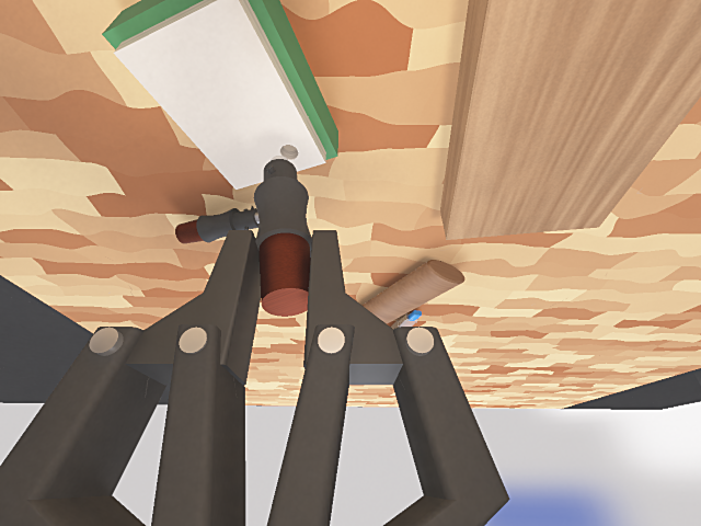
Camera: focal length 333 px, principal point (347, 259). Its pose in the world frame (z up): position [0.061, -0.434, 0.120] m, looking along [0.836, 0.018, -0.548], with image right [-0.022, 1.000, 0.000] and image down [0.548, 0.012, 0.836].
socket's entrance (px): (289, 152)
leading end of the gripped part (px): (279, 163)
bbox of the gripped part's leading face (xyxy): [270, 154, 289, 171]
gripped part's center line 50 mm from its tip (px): (287, 300)
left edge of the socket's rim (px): (280, 150)
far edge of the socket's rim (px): (288, 159)
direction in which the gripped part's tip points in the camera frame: [-0.16, -0.77, 0.62]
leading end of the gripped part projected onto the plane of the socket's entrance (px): (285, 129)
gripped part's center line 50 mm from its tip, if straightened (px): (254, 313)

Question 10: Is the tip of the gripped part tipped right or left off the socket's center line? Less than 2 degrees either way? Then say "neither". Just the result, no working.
left

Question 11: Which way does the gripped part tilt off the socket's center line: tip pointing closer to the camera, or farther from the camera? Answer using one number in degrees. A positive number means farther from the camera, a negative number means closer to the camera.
8

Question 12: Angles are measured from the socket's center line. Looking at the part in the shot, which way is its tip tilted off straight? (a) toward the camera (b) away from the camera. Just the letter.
b

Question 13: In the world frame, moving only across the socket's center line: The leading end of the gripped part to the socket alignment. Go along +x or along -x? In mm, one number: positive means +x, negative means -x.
10

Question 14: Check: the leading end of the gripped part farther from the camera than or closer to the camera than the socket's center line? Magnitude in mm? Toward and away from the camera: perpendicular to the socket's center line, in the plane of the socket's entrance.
closer, 9 mm

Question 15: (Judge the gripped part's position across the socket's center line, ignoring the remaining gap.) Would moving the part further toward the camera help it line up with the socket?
No

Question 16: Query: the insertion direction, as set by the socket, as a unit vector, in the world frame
[0.00, 0.00, -1.00]

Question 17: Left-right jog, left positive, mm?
-3 mm

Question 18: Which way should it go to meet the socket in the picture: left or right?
Right

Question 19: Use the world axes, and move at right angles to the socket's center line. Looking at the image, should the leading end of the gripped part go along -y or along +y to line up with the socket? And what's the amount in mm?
0 mm

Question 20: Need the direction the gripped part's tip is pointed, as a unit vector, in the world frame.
[0.10, -0.16, -0.98]
